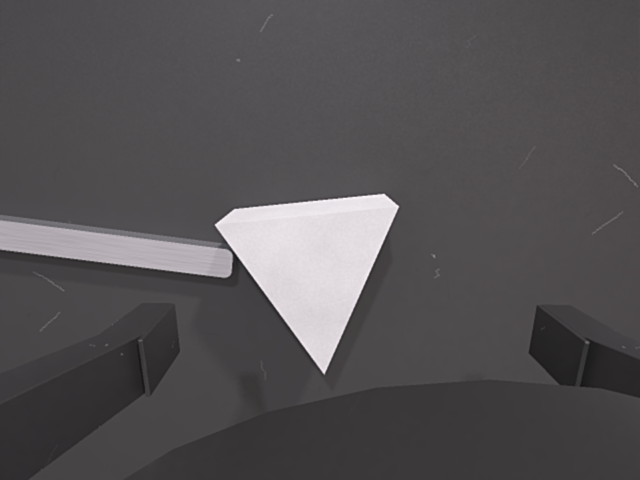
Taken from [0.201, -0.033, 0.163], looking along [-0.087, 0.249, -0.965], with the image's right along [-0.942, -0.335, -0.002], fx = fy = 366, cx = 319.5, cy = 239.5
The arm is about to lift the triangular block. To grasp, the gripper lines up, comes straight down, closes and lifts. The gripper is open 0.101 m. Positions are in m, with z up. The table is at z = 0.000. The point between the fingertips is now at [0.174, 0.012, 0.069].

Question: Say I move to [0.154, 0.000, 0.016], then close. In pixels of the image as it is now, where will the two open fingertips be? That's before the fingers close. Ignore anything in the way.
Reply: [277, 253] and [516, 254]

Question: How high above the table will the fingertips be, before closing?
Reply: 0.016 m

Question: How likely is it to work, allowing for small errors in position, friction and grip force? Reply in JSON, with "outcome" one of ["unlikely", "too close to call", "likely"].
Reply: {"outcome": "unlikely"}

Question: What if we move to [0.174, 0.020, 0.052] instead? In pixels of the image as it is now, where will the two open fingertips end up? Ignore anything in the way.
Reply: [192, 321] and [492, 322]

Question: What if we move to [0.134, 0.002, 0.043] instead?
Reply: [320, 300] and [602, 301]

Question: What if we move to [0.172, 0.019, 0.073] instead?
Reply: [173, 355] and [534, 357]
